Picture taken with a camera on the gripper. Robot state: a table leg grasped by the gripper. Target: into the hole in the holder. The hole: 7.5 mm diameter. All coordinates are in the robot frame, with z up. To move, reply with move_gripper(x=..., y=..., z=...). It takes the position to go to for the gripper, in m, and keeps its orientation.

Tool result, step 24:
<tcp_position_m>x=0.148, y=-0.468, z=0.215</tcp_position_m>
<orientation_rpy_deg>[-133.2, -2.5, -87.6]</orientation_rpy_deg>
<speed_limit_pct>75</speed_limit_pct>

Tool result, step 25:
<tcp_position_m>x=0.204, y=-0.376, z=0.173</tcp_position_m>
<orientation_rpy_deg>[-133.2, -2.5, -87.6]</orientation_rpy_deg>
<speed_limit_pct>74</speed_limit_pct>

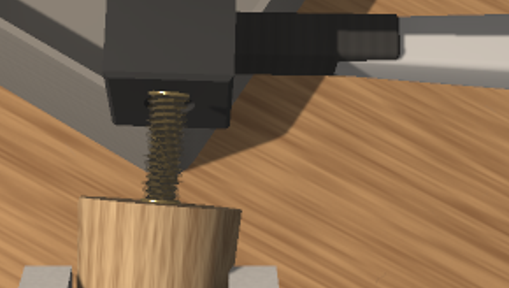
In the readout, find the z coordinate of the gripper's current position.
0.173
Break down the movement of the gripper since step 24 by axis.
x=0.056, y=0.092, z=-0.042
